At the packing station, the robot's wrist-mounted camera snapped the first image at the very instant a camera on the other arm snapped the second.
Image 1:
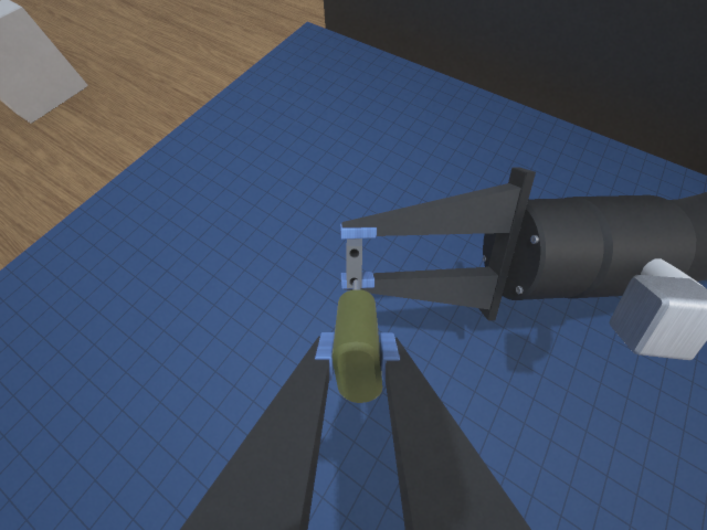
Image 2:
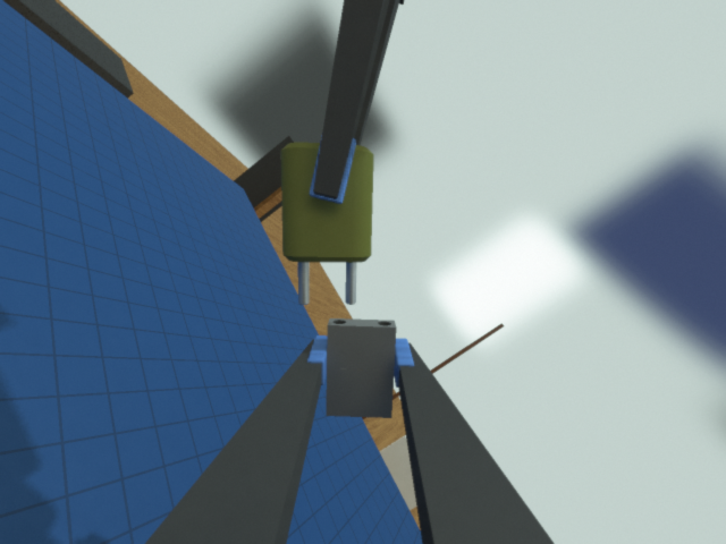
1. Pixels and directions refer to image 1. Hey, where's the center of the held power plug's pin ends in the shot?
(358, 296)
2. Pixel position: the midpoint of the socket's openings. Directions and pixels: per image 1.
(354, 267)
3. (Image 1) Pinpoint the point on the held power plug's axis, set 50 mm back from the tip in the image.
(358, 359)
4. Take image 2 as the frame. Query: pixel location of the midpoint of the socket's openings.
(361, 322)
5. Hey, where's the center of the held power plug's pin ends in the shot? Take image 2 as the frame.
(327, 303)
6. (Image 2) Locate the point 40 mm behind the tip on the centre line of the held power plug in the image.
(327, 203)
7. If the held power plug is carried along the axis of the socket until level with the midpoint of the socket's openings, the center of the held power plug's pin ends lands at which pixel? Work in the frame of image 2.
(327, 323)
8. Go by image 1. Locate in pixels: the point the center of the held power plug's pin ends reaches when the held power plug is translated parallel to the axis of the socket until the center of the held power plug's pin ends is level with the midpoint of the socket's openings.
(358, 288)
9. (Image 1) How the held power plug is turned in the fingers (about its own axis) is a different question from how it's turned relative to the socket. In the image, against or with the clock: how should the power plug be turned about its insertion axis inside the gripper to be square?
with the clock
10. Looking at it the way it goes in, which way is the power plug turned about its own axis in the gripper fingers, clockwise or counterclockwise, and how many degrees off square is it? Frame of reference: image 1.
6.9° counterclockwise
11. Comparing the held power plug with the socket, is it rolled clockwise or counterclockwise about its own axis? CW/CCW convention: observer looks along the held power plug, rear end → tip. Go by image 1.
counterclockwise
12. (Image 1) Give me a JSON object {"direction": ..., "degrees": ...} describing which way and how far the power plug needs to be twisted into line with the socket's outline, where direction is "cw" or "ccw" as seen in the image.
{"direction": "cw", "degrees": 7.2}
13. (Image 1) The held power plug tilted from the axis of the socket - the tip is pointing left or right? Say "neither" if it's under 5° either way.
neither
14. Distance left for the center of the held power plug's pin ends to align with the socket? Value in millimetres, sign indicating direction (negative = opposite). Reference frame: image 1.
+3.0
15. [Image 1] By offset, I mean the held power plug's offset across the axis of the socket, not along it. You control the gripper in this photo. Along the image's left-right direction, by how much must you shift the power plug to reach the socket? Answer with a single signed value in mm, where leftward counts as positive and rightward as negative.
+3.0 mm
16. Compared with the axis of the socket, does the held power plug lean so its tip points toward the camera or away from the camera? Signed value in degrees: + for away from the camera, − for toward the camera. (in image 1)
-0.6
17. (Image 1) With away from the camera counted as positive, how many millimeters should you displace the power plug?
-14.3 mm
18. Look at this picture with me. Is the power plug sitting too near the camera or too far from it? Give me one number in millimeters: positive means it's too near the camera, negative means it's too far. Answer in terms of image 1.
-14.3 mm
